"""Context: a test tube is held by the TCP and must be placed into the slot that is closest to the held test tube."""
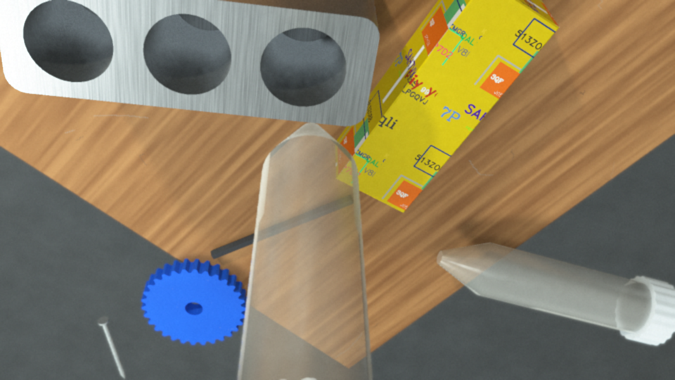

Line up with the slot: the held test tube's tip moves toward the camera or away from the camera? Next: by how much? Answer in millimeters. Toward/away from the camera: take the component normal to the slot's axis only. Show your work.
Tip at [311, 132], slot at [303, 68]
Gap along the axis ≈ 35.6 mm
Pushed straight in, it lands at [312, 79]
Its miss has a component of 10.9 px away from the camera
Scale that way ≈ 2.64 px/mm
Offset = 10.9 / 2.64 = 4.1 mm
Answer: 4.1 mm toward
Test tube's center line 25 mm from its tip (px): [309, 177]
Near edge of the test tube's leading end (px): [311, 122]
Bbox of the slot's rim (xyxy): [260, 27, 346, 106]
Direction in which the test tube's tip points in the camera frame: [-0.01, -0.59, 0.81]
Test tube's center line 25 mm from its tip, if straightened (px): [310, 177]
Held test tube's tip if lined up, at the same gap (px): [301, 120]
